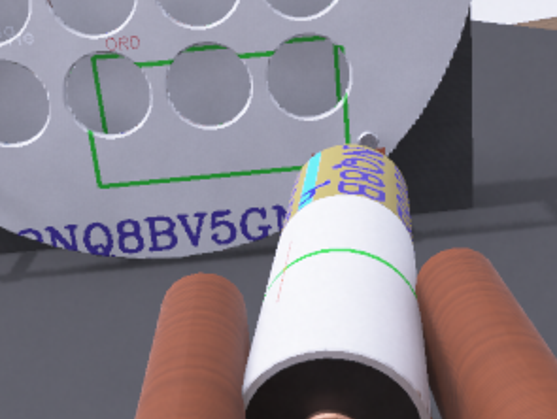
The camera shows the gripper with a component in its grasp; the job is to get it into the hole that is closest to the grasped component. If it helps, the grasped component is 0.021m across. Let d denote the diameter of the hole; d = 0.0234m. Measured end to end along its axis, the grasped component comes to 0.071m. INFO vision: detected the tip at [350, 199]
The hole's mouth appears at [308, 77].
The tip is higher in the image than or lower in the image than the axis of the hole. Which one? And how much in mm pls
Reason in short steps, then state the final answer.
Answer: Tip at [350, 199], hole at [308, 77]
Gap along the axis ≈ 89.6 mm
Pushed straight in, it lands at [315, 95]
Its miss has a component of 18.2 px down in the image
Scale that way ≈ 3.53 px/mm
Offset = 18.2 / 3.53 = 5.2 mm
Answer: lower, 5.2 mm
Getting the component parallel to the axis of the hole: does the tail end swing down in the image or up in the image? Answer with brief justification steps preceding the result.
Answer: Tip at [350, 199]
50 mm back along its center line: [339, 339]
If it were straight, that would be at [393, 328]
The difference has a component of 10.3 px down in the image
At about 7.06 px/mm, that's 10.3 / 7.06 = 1.5 mm
Its tail end leans asin(1.5 / 50) = 2° that way, so its tip points up in the image
Answer: up
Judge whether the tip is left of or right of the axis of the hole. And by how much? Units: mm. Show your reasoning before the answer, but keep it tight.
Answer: Tip at [350, 199], hole at [308, 77]
Gap along the axis ≈ 89.6 mm
Pushed straight in, it lands at [315, 95]
Its miss has a component of 6.4 px right
Scale that way ≈ 3.55 px/mm
Offset = 6.4 / 3.55 = 1.8 mm
Answer: right, 1.8 mm
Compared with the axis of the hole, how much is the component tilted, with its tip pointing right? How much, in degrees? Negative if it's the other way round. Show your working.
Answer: Tip at [350, 199]
50 mm back along its center line: [339, 339]
If it were straight, that would be at [393, 328]
The difference has a component of 53.4 px left
At about 7.89 px/mm, that's 53.4 / 7.89 = 6.8 mm
Its tail end leans asin(6.8 / 50) = 8° that way, so its tip points right
Answer: +8
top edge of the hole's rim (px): [308, 35]
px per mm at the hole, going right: 3.6
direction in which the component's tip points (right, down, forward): [0.06, -0.37, 0.93]
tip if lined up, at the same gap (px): [340, 172]
